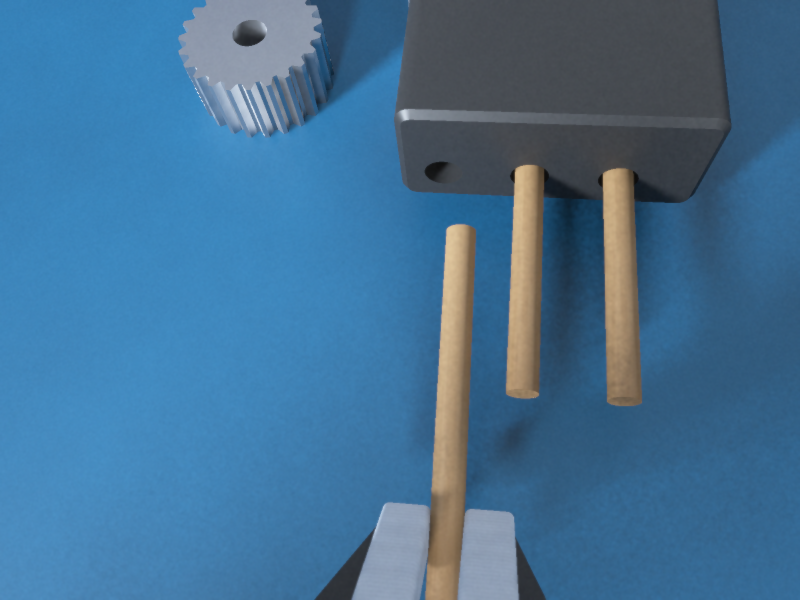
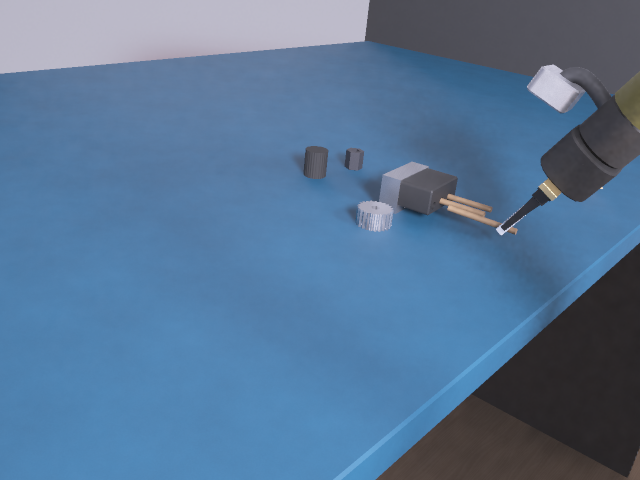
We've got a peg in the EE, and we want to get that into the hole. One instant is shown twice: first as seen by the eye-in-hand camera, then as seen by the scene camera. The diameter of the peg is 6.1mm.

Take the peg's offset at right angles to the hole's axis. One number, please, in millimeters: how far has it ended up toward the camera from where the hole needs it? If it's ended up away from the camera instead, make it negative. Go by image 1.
+1.1 mm
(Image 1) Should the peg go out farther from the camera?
Yes
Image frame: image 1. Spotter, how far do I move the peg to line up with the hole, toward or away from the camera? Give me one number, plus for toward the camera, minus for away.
-1.1 mm
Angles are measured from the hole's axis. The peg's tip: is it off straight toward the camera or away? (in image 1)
Toward, by 2°.
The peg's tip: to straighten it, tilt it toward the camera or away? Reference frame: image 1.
Away, by 2°.
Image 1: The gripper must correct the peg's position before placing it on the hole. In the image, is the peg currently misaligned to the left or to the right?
To the right
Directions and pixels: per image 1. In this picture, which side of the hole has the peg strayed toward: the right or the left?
It has strayed toward the right.
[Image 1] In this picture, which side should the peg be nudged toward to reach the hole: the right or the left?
It should be nudged toward the left.
